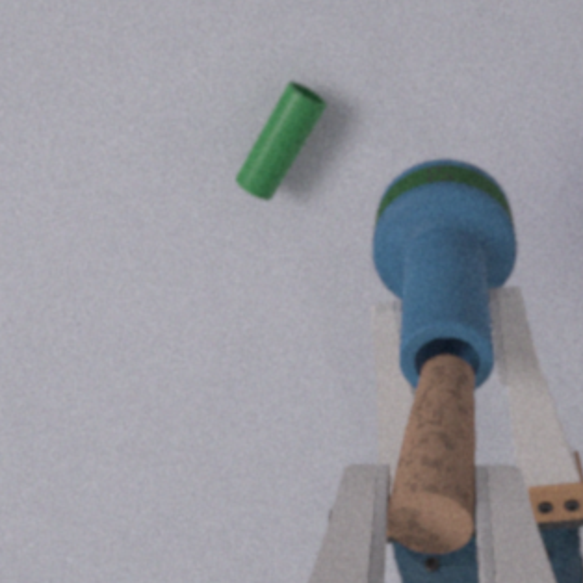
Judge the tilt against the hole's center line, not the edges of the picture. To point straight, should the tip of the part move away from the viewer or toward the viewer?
toward
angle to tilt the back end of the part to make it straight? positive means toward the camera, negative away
-3°
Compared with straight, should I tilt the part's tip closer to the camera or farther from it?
Closer to the camera.
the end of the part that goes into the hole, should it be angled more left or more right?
left
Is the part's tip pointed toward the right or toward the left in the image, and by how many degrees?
Toward the right, 5°
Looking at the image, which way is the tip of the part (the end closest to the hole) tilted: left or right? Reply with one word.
right
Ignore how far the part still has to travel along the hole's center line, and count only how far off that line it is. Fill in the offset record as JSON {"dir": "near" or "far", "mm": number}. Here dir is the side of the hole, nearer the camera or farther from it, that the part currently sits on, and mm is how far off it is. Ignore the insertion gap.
{"dir": "far", "mm": 3}
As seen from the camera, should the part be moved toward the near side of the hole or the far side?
near
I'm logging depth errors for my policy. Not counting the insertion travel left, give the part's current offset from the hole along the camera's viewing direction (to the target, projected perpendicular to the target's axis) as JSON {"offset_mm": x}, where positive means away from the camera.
{"offset_mm": 3}
